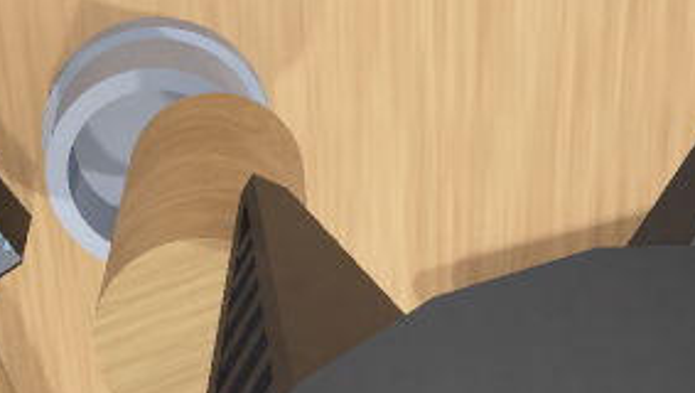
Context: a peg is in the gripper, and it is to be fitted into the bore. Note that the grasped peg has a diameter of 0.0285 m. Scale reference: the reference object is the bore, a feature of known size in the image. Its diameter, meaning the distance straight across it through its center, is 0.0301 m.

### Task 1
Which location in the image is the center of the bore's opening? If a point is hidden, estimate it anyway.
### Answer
[156, 174]

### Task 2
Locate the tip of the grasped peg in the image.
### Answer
[216, 176]

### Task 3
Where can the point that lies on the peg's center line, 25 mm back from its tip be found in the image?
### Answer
[212, 236]

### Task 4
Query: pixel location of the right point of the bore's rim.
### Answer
[245, 172]

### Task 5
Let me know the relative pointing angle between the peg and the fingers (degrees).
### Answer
3

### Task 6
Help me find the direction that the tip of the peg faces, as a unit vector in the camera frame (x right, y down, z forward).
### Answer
[0.05, -0.41, 0.91]

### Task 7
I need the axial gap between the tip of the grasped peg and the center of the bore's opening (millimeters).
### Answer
9

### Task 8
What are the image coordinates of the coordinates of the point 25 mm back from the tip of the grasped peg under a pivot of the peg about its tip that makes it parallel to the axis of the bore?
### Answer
[220, 240]

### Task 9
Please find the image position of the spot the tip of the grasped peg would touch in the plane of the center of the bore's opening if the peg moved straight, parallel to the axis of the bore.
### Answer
[214, 156]

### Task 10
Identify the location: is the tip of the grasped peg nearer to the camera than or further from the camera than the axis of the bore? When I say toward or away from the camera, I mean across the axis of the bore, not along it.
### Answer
Nearer

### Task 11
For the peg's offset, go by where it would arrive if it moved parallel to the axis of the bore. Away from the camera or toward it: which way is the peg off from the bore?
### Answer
toward

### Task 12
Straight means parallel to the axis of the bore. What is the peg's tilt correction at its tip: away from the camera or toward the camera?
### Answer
The tip needs 2° toward the camera.

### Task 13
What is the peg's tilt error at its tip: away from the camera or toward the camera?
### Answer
The tip is off by 2° away from the camera.

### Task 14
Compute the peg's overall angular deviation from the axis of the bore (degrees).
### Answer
3
